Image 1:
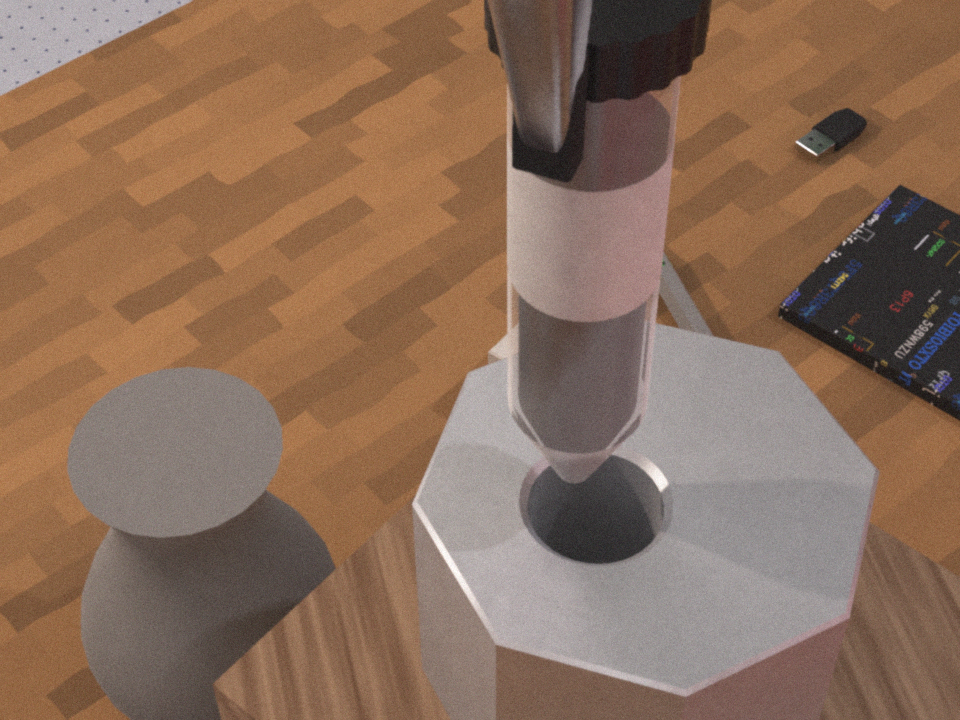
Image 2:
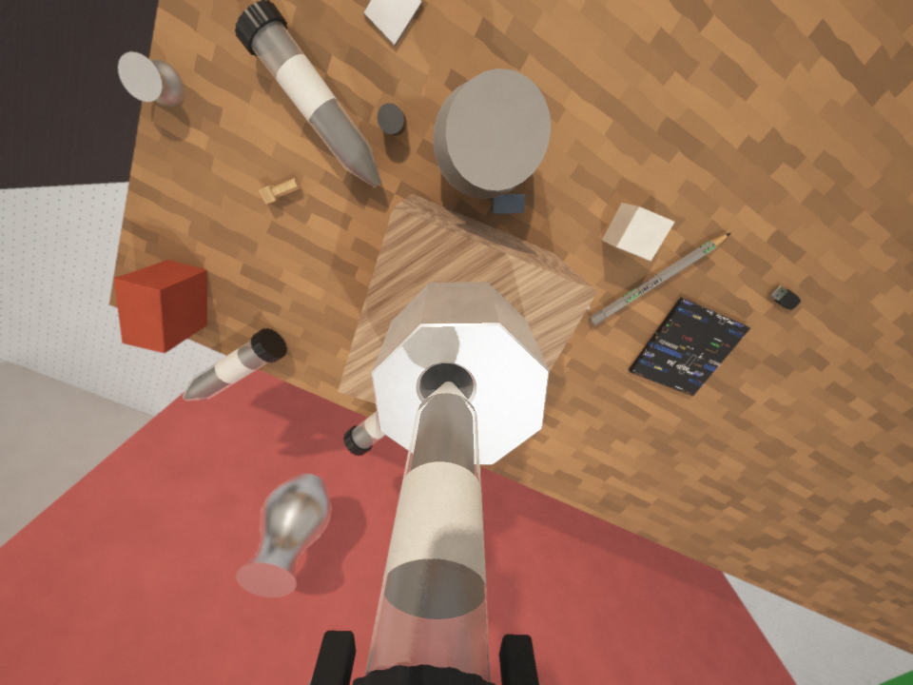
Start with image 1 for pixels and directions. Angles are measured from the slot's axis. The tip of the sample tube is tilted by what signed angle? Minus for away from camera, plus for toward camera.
-2°
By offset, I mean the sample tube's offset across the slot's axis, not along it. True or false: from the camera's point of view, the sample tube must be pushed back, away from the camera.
False
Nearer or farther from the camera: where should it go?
nearer
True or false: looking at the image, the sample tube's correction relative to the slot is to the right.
True
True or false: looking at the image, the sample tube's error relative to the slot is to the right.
False
